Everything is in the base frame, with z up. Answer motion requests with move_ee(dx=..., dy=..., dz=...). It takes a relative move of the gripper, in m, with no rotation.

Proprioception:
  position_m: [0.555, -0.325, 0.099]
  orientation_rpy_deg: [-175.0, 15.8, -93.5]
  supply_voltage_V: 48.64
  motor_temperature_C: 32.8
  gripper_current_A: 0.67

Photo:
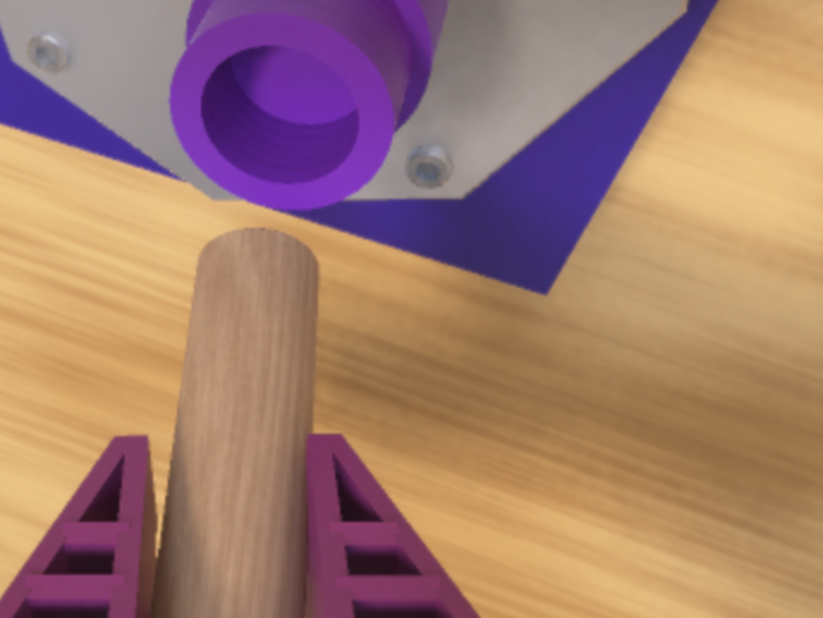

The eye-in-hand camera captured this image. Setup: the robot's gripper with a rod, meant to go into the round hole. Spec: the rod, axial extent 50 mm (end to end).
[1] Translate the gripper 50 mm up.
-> move_ee(dx=0.000, dy=0.000, dz=0.050)
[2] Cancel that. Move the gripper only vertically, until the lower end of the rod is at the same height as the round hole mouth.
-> move_ee(dx=0.000, dy=0.000, dz=-0.004)
